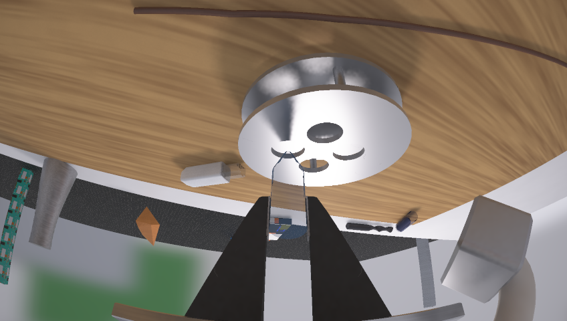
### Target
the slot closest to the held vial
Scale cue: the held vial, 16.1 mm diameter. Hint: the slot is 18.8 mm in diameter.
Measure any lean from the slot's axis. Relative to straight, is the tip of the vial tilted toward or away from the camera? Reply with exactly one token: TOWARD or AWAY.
AWAY
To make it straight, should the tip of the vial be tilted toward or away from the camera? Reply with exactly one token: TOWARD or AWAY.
TOWARD
